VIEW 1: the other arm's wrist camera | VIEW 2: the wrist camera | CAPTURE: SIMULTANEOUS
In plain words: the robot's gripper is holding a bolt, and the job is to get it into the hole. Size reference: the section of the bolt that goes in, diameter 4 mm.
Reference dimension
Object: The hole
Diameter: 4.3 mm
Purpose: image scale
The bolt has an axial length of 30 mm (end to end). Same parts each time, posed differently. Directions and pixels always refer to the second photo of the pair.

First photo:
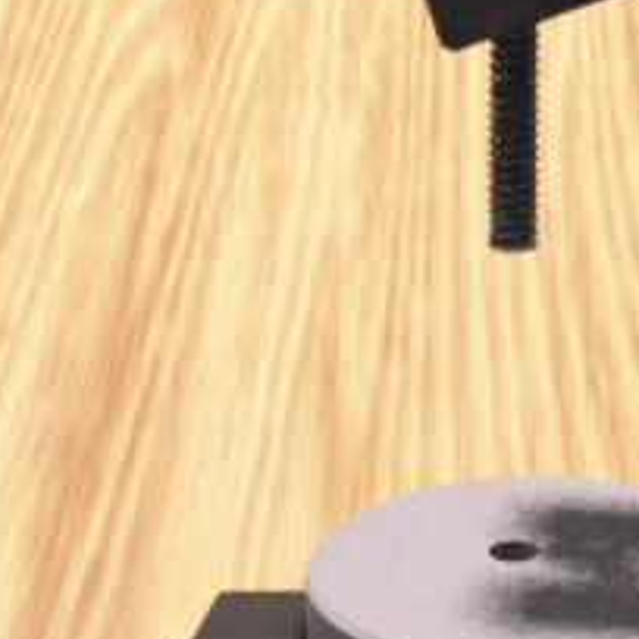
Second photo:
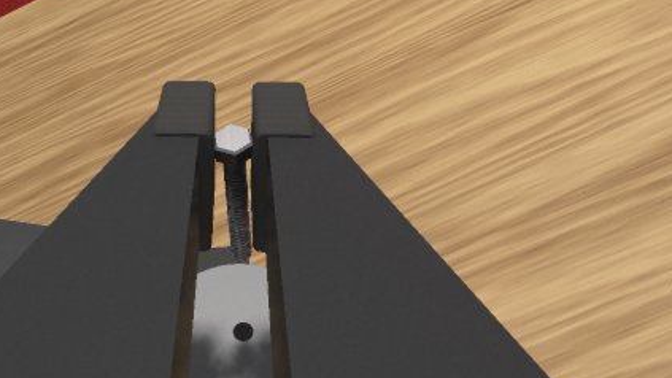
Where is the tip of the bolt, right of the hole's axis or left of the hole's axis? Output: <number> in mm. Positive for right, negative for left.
-0.1
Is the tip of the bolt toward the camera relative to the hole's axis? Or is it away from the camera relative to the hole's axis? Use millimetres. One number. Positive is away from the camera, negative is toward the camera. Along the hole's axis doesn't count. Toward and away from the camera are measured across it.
0.0
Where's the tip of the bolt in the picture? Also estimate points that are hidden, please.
(241, 253)

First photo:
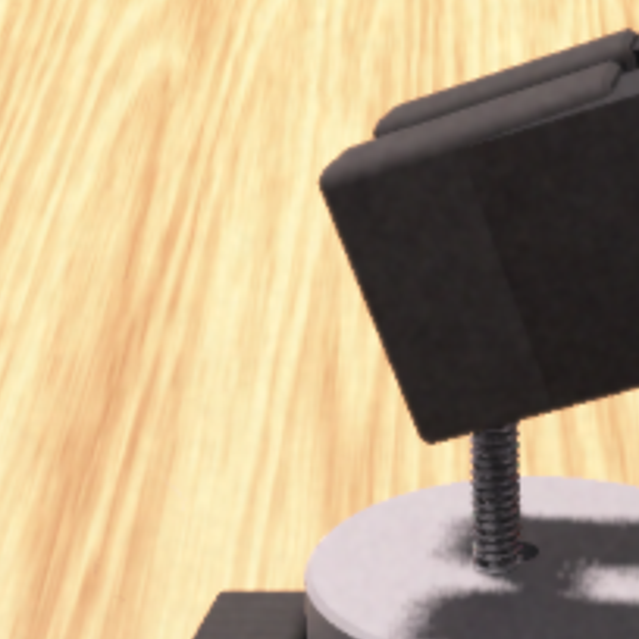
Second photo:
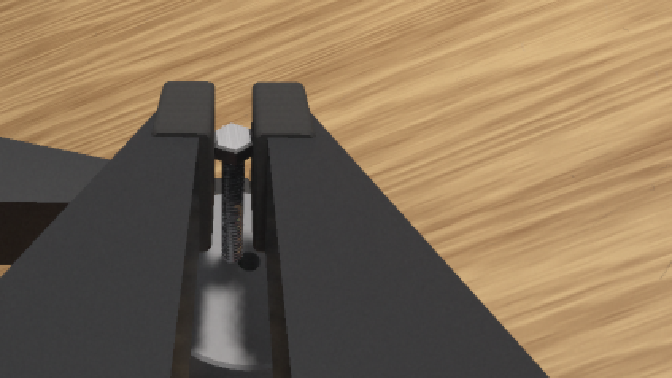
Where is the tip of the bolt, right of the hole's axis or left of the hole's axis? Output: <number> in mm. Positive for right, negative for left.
-3.2
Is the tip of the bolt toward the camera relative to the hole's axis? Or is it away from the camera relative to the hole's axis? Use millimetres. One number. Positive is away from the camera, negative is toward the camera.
0.5
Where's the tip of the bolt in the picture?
(232, 255)

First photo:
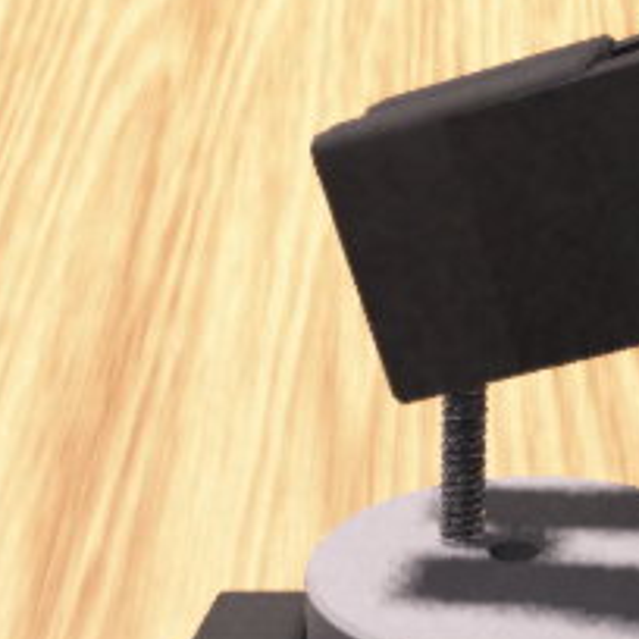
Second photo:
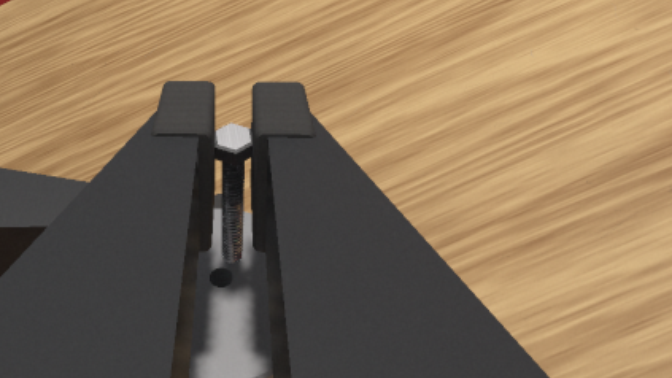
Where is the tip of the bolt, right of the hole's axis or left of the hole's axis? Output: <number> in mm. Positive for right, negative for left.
2.0
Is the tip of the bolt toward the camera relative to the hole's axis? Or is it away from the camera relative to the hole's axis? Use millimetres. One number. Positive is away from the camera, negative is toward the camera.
4.7
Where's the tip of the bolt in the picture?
(232, 255)

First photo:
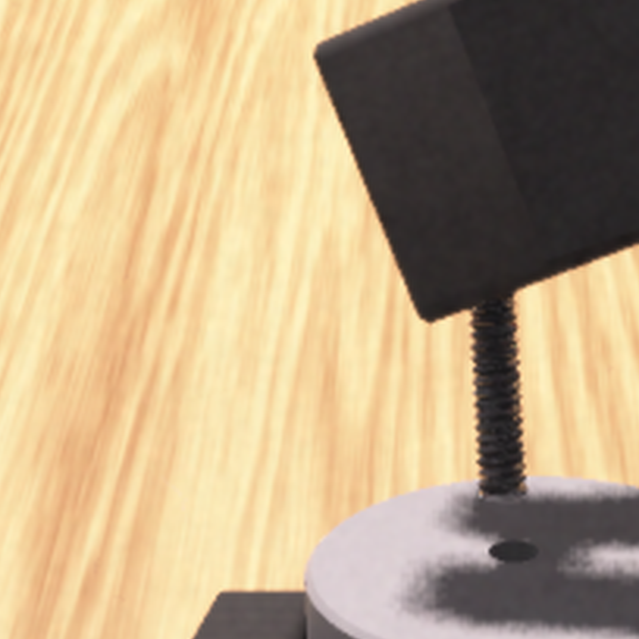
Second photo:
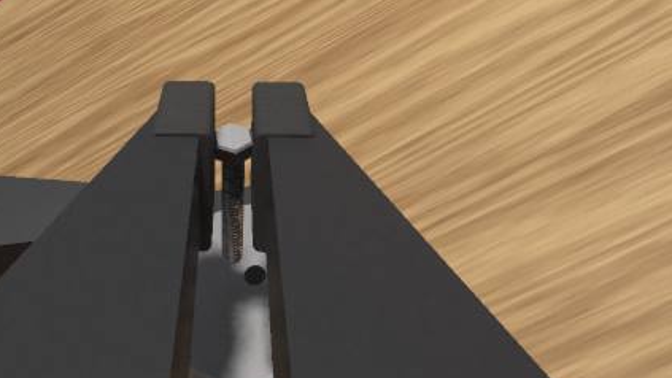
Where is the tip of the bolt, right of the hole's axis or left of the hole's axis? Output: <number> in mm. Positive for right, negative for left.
-3.5
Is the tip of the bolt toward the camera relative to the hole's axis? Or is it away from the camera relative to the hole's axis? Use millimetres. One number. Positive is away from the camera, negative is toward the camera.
0.9
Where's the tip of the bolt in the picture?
(232, 255)

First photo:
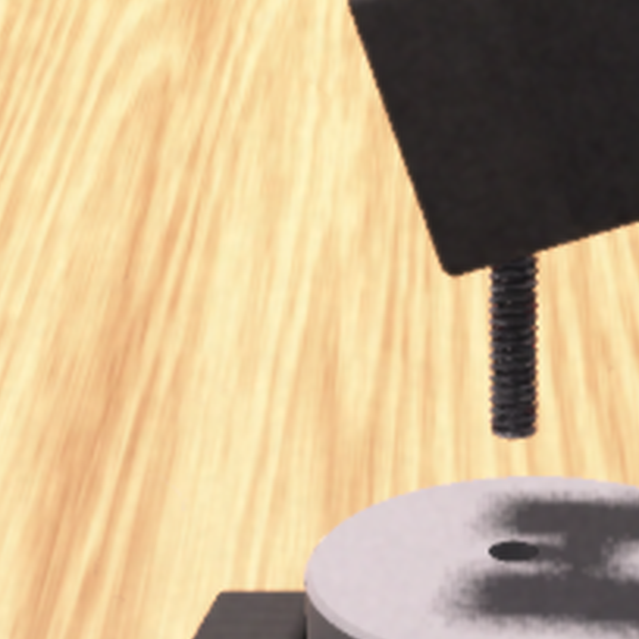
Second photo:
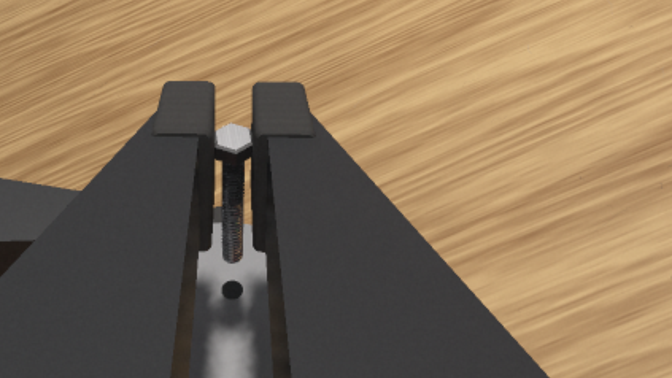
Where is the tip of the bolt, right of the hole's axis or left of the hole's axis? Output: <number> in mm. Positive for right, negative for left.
0.0
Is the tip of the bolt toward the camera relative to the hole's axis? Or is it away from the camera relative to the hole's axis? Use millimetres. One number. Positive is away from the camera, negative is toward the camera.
0.0
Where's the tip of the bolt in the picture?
(232, 255)
